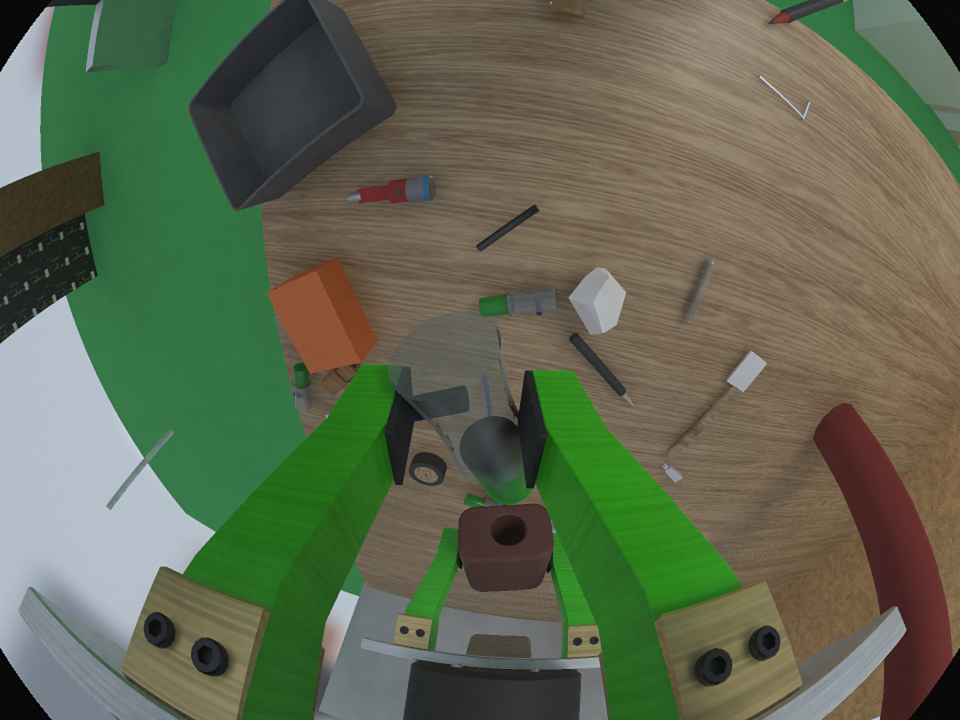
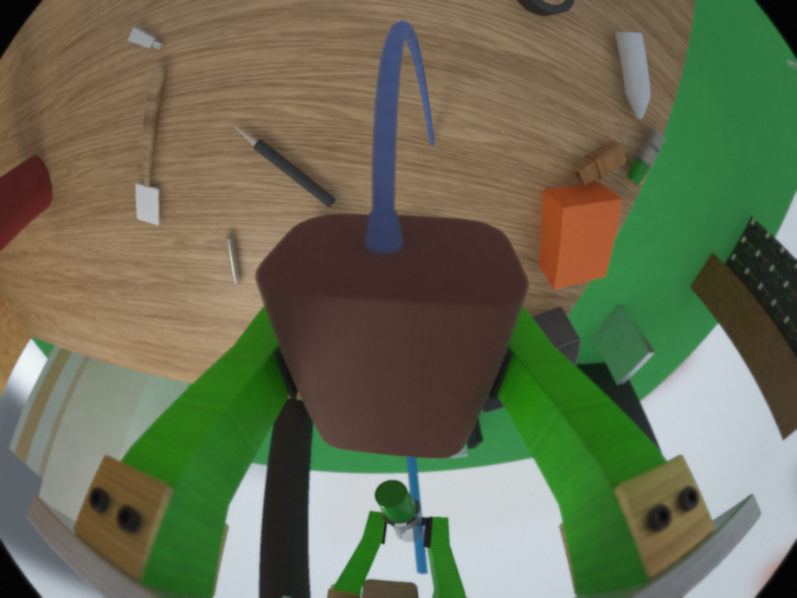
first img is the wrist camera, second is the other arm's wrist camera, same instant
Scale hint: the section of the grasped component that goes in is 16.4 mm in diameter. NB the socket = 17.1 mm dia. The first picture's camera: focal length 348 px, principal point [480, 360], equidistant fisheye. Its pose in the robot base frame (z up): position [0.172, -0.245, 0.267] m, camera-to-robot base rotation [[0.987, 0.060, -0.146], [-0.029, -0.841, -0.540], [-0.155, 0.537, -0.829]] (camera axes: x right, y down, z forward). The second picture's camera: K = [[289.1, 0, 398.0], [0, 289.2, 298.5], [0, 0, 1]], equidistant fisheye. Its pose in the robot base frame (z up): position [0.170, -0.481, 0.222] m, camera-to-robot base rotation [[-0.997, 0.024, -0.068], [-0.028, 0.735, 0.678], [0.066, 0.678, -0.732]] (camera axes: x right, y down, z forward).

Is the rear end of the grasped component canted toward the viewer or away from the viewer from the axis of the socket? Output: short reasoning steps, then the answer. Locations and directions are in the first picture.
Tip at [510, 480]
50 mm back along its center line: [459, 385]
If it were straight, that would be at [510, 351]
The difference has a component of 27.0 px toward the viewer
At about 3.03 px/mm, that's 27.0 / 3.03 = 8.9 mm
Its rear end leans asin(8.9 / 50) = 10° that way, so its tip points away from the viewer
Answer: toward

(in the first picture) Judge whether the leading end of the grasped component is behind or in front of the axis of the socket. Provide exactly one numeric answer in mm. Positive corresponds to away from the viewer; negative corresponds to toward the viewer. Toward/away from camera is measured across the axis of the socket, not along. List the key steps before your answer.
The first picture: tip at [510, 480], socket at [508, 529]
The second picture: tip at [390, 493], socket at [389, 409]
Let g be the gap along the axis, d the offset away from the first picture's camera, and s the offset to the right in the first picture
s ≈ 0.5 mm
In the first picture it looks 15.4 mm out along the axis: 0.42 g + 0.91 d = 15.4
In the second picture it looks 42.2 mm out along the axis: 0.5 g - 0.86 d - 0.07 s = 42.2
Solving: g = 63.3 mm, d = -12.3 mm
Answer: -12.3

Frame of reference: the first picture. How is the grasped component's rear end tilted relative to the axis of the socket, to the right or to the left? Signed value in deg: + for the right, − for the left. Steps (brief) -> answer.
Tip at [510, 480]
50 mm back along its center line: [459, 385]
If it were straight, that would be at [510, 351]
The difference has a component of 48.9 px to the left
At about 4.83 px/mm, that's 48.9 / 4.83 = 10.1 mm
Its rear end leans asin(10.1 / 50) = 12° that way, so its tip points to the right
Answer: -12
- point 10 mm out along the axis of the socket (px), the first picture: [508, 520]
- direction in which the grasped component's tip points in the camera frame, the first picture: [0.27, 0.66, 0.70]
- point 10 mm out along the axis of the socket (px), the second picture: [390, 423]
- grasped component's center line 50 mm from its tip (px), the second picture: [408, 523]
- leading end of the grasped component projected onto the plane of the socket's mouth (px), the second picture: [386, 444]
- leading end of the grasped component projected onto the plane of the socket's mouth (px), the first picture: [509, 552]
